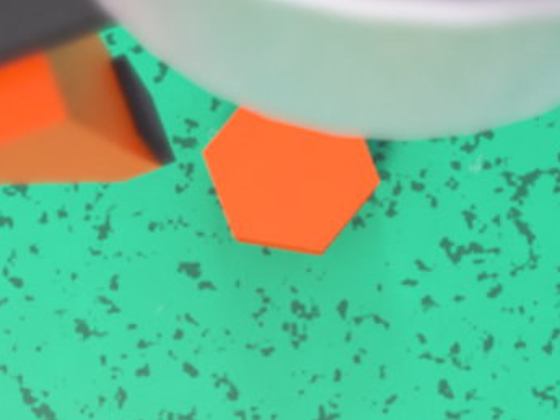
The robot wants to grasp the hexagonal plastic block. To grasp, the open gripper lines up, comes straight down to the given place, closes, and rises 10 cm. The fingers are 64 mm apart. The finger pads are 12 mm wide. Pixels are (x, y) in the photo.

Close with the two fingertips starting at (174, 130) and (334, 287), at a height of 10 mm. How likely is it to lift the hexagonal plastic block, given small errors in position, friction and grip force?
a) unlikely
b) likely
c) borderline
c
